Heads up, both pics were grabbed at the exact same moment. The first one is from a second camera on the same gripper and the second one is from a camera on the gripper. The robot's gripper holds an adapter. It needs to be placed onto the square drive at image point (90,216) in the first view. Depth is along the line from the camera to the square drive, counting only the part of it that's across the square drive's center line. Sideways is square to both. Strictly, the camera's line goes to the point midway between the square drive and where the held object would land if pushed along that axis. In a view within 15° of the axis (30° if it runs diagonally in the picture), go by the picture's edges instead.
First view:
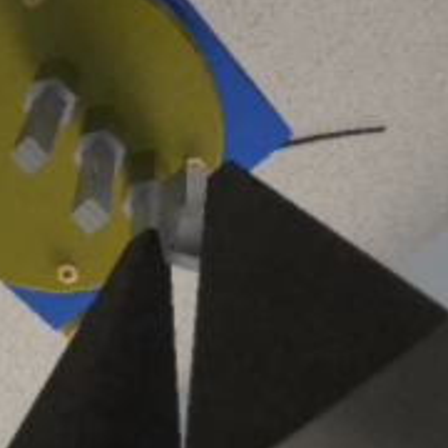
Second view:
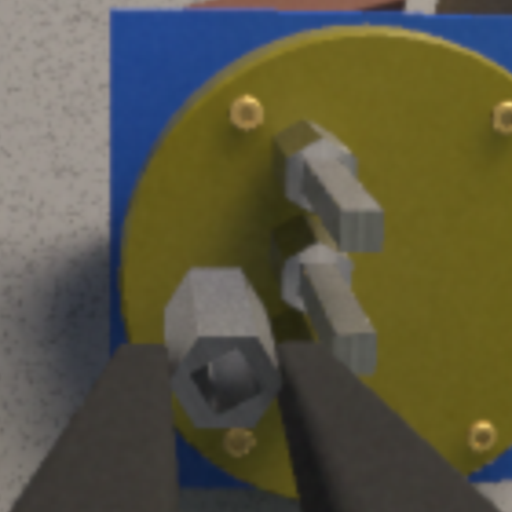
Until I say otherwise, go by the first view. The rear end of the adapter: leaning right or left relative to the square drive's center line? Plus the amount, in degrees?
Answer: Left, 3 degrees
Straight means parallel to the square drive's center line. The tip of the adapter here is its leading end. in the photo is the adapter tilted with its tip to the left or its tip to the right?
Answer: right
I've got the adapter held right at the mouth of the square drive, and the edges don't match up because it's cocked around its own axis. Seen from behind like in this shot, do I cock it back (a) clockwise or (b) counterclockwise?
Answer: a
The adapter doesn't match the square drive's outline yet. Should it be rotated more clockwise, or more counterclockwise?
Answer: It should be rotated more clockwise.
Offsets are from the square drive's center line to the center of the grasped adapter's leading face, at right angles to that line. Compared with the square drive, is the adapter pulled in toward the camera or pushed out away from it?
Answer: Pulled in
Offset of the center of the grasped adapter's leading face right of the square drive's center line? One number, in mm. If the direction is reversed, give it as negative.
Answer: 22
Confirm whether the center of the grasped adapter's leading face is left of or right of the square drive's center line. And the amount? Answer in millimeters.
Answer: Right, 22 mm
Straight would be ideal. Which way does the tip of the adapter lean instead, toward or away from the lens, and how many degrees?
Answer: Away from the lens, 3°
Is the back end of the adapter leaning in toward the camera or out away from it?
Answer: toward
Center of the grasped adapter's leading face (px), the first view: [193, 194]
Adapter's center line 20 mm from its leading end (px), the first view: [194, 231]
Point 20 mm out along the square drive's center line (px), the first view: [83, 258]
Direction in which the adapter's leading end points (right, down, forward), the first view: [-0.01, -0.26, 0.96]
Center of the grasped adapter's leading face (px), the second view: [214, 309]
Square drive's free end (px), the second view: [355, 354]
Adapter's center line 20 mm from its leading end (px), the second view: [224, 369]
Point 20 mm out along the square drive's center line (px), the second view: [381, 404]
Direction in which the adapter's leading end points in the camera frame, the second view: [0.00, -0.33, 0.94]
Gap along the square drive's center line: 6 mm
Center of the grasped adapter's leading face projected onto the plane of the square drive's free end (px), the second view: [211, 296]
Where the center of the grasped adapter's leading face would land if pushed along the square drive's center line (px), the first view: [192, 182]
